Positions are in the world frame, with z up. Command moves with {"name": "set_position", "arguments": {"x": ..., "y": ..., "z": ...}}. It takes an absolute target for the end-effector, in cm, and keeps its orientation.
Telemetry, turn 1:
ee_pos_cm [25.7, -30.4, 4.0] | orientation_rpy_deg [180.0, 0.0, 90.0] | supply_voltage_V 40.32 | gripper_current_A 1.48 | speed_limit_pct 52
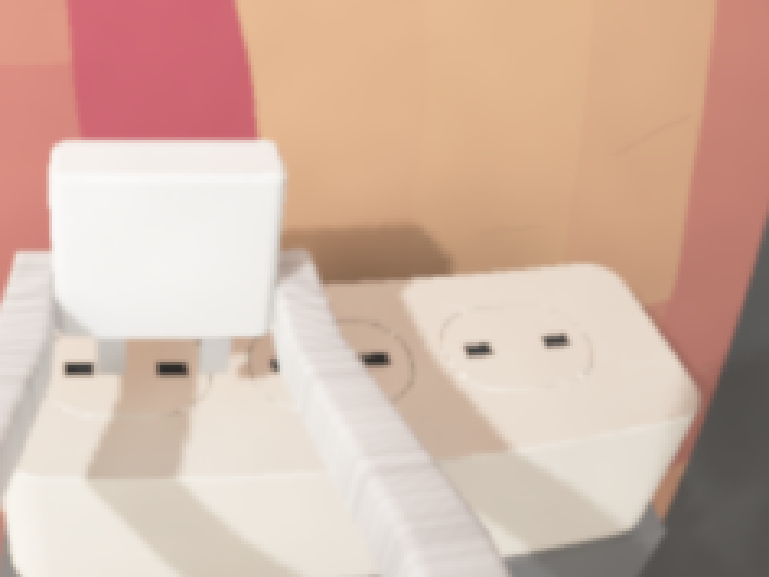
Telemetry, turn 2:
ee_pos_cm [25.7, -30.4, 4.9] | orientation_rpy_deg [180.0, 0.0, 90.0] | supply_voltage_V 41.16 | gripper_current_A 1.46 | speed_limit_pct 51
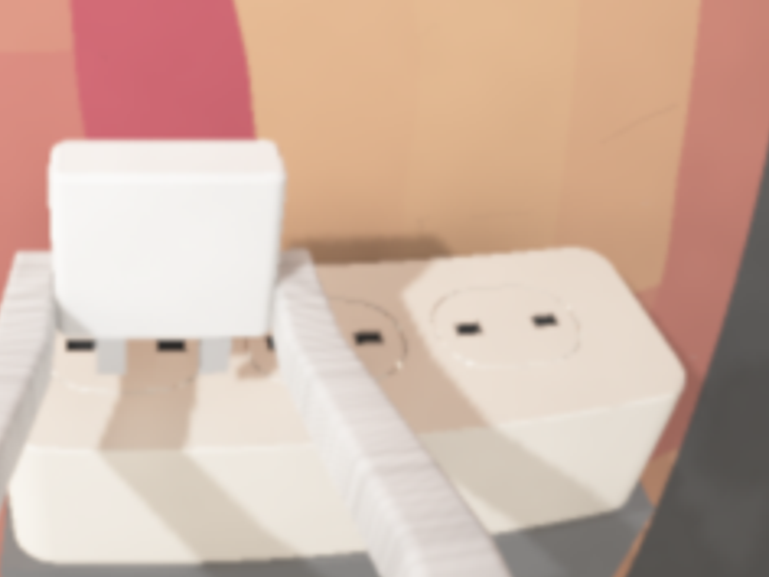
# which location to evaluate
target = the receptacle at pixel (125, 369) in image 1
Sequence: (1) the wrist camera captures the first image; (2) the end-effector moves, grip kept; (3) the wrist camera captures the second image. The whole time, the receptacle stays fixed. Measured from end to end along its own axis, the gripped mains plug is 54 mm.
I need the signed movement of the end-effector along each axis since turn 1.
[0.0, 0.0, 0.9]
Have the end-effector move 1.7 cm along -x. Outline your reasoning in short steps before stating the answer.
Now at [25.7, -30.4, 4.9]
Move by [-1.7, 0.0, 0.0]
x: 25.7 - 1.7 = 24.0
y: -30.4 + 0.0 = -30.4
z: 4.9 + 0.0 = 4.9
Answer: {"name": "set_position", "arguments": {"x": 24.0, "y": -30.4, "z": 4.9}}
